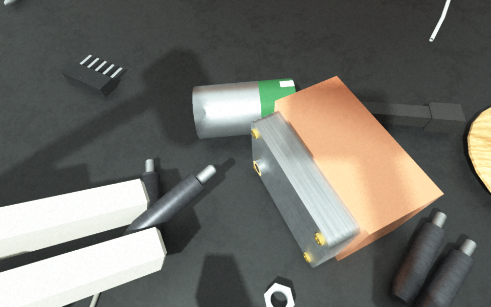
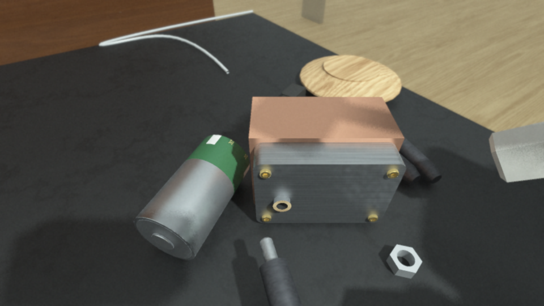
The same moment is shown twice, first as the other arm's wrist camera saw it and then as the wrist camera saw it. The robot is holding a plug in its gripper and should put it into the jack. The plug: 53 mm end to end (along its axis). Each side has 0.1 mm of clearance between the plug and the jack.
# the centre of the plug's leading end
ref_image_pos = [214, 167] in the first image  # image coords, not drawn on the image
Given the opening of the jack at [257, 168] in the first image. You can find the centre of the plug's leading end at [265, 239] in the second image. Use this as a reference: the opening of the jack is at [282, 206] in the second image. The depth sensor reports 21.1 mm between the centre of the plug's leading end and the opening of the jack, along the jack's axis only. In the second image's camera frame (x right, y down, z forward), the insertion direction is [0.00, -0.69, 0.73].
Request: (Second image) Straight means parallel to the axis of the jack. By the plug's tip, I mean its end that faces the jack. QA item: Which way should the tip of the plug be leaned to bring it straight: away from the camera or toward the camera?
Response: The tip should be leaned 4° away from the camera.

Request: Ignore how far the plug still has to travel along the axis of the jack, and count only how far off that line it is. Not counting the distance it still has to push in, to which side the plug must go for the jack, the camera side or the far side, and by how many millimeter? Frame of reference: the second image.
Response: To the far side, 5.8 mm.

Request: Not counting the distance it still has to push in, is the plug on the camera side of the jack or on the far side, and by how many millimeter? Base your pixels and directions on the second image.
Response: On the camera side, 5.8 mm.

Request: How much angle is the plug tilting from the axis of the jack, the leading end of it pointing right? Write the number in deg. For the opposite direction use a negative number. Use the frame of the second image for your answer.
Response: -17

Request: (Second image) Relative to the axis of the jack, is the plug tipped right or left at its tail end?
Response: Right

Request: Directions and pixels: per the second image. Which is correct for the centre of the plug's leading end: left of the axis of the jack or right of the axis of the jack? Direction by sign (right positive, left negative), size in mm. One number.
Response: -7.8

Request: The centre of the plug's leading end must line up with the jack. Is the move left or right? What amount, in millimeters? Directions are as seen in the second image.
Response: 7.8 mm right
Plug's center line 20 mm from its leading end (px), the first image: [183, 193]
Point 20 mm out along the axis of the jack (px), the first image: [223, 183]
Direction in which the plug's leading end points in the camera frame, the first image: [0.73, -0.63, 0.27]
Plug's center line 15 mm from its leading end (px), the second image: [276, 274]
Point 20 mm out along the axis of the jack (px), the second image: [283, 243]
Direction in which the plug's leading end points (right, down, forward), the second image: [-0.29, -0.70, 0.65]
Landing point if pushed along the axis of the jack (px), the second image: [266, 199]
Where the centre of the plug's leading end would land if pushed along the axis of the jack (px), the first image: [250, 151]

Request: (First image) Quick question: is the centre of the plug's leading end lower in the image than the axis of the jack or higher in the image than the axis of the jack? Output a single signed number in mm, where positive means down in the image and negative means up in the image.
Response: -9.5
